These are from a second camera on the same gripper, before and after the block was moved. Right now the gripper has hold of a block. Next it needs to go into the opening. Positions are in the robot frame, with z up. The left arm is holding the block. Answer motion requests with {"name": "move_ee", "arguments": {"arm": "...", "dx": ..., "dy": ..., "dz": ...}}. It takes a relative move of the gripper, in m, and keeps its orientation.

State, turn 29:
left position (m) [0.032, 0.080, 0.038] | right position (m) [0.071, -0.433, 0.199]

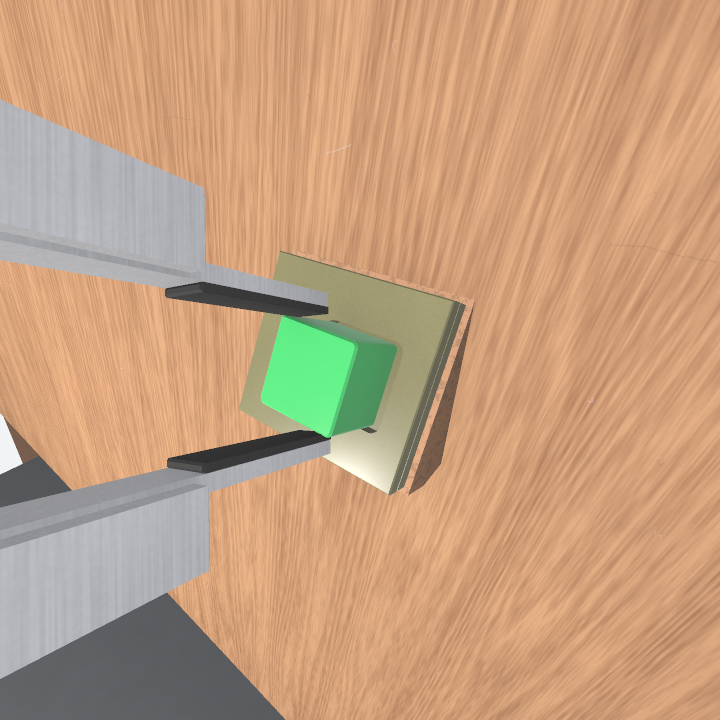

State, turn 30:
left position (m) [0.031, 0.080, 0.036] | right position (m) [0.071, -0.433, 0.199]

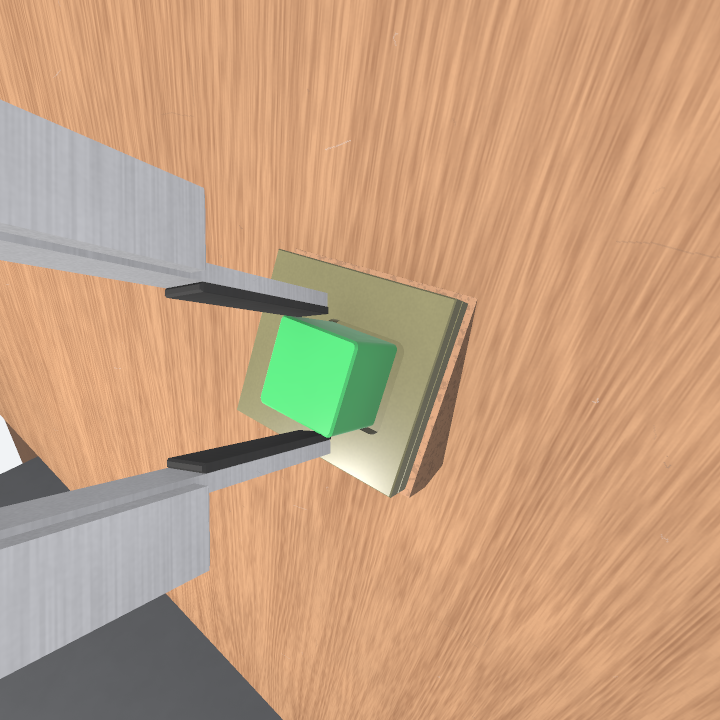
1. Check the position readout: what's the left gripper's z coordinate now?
0.036 m
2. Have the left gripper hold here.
{"name": "move_ee", "arguments": {"arm": "left", "dx": 0.000, "dy": 0.000, "dz": 0.000}}
